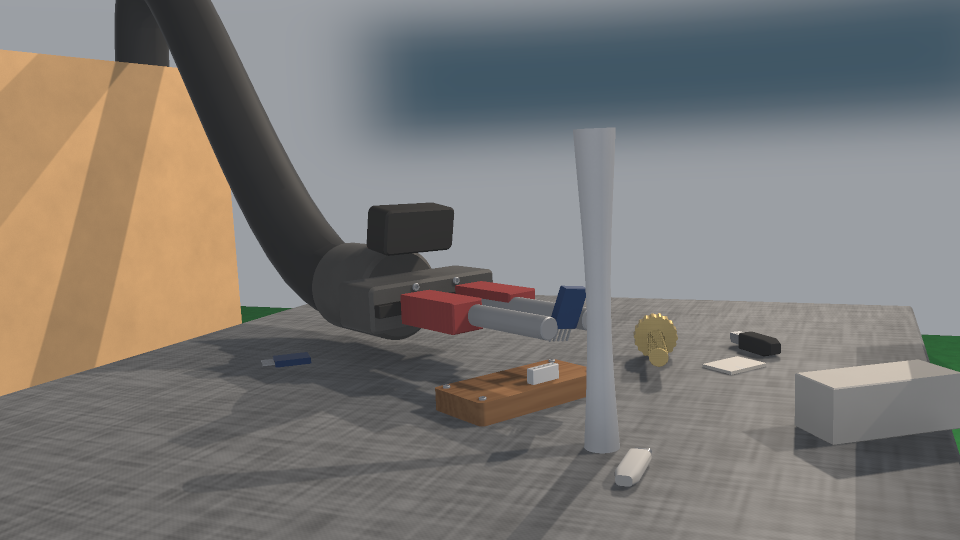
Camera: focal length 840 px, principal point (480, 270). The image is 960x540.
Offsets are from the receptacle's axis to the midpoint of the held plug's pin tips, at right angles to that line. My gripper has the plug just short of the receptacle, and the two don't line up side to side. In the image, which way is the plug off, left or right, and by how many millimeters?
Right, 9.1 mm
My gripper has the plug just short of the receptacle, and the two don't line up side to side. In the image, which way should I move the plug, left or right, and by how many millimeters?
Left, 9.1 mm
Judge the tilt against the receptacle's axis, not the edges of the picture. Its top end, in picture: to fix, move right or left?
left
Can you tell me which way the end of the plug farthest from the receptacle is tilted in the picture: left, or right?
Right
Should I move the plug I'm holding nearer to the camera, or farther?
I should move it nearer.
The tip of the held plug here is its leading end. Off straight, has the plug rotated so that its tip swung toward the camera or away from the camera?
Away from the camera
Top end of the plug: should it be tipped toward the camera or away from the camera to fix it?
away
